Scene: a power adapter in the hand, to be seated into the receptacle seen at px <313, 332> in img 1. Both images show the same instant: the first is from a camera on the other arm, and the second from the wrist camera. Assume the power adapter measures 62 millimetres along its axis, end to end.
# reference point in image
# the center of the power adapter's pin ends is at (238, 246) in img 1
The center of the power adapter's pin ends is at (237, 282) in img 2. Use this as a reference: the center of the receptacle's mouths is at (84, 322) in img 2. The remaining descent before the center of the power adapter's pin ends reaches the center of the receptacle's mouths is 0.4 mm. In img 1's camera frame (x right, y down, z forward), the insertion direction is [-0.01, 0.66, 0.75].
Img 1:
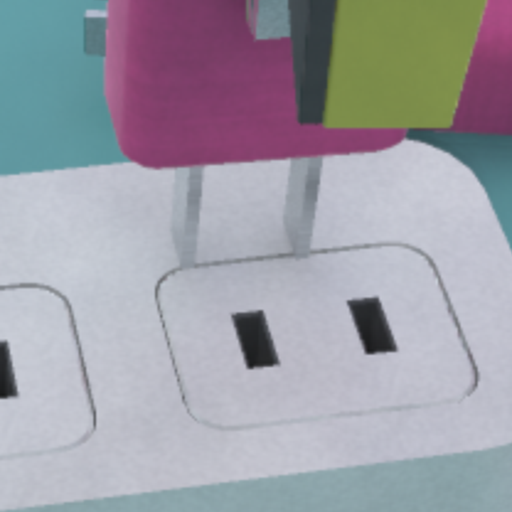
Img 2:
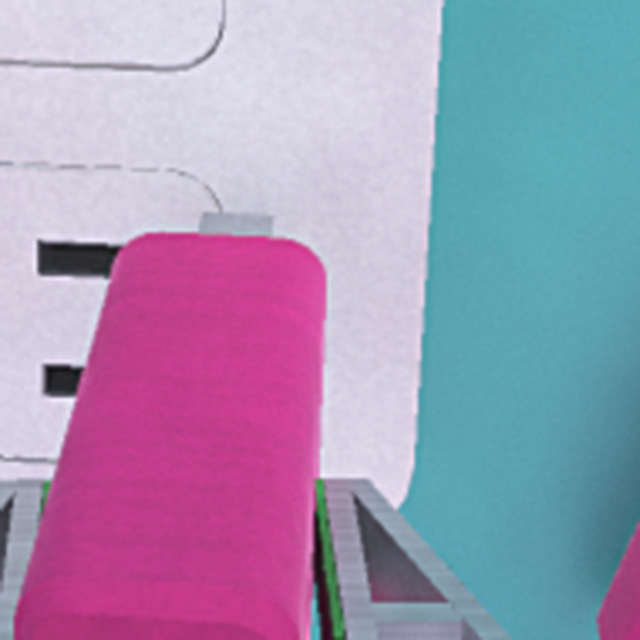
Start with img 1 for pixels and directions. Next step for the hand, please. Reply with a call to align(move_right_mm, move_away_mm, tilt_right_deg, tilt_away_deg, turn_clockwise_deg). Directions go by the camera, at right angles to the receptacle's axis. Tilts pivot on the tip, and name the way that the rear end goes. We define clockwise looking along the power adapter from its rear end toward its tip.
align(8.8, -11.9, -2, -1, 0)
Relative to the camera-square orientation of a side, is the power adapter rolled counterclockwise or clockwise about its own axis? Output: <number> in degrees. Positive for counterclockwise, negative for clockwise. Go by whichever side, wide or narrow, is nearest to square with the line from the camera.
16.1
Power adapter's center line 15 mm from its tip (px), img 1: (250, 138)
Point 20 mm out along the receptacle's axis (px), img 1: (329, 187)
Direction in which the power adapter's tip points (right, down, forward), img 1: [-0.04, 0.68, 0.74]
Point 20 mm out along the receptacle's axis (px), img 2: (44, 440)
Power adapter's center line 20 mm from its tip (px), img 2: (217, 406)
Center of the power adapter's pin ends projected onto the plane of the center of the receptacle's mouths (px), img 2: (238, 280)
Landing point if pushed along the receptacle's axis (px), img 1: (238, 249)
